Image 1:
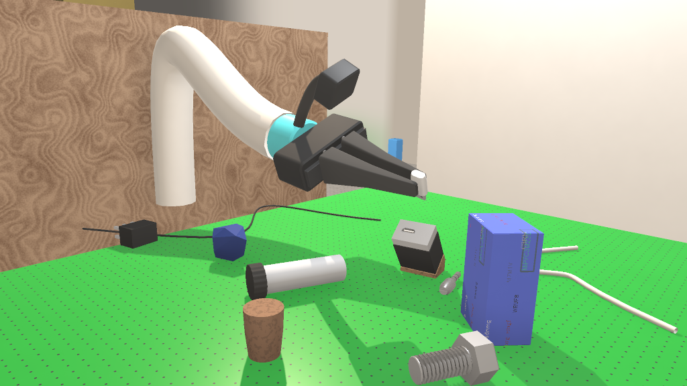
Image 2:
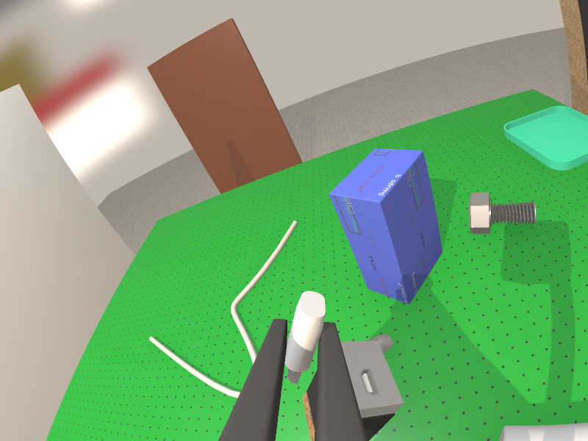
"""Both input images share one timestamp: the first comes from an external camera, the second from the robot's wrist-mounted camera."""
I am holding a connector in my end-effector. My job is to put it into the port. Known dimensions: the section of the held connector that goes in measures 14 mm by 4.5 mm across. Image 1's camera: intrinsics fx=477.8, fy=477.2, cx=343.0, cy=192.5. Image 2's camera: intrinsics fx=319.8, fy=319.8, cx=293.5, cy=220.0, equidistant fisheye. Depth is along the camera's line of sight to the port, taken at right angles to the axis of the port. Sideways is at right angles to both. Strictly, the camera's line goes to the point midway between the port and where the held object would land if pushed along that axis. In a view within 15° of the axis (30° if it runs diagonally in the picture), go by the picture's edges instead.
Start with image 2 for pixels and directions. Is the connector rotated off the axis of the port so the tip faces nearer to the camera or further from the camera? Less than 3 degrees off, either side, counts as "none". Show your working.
Tip at [293, 370]
30 mm back along its center line: [309, 317]
If it were straight, that would be at [311, 324]
The difference has a component of 5.4 px further from the camera
At about 1.98 px/mm, that's 5.4 / 1.98 = 2.7 mm
Its tail end leans asin(2.7 / 30) = 5° that way, so its tip points nearer to the camera
So: Nearer
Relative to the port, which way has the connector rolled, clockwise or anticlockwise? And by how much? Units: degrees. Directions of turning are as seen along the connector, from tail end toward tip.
Clockwise, 13 degrees
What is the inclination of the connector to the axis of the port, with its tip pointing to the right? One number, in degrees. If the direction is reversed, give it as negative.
4
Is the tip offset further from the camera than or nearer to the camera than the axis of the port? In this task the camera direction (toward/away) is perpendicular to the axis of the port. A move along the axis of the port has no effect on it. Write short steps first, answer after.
Image 2: tip at [293, 370], port at [368, 381]
Image 1: tip at [420, 196], port at [408, 230]
Let g be the gap along the axis, d the offset away from image 2's camera, and s the offset to the right in image 2
s ≈ -32.2 mm
In image 2 it looks -14.0 mm out along the axis: 0.65 g + 0.75 d + 0.12 s = -14.0
In image 1 it looks 31.1 mm out along the axis: 0.64 g - 0.72 d - 0.24 s = 31.1
Solving: g = 10.8 mm, d = -22.9 mm
So: Nearer
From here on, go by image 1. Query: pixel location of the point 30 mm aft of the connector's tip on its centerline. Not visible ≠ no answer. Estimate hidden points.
[418, 178]
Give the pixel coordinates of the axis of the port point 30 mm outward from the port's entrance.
[402, 212]
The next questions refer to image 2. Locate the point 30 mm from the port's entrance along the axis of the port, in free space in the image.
[394, 343]
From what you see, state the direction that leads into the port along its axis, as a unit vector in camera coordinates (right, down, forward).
[-0.21, 0.86, 0.47]
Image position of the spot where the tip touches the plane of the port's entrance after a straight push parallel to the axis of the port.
[288, 383]
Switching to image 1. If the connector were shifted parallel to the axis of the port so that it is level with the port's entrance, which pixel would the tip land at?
[422, 203]
